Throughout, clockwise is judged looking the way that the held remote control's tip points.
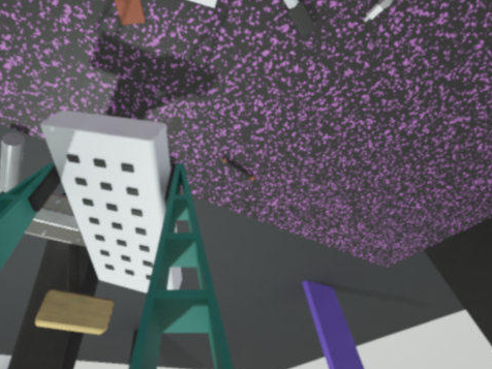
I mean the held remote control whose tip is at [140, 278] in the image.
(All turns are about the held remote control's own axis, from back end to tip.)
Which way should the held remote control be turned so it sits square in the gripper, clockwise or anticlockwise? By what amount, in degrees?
Anticlockwise, 14°
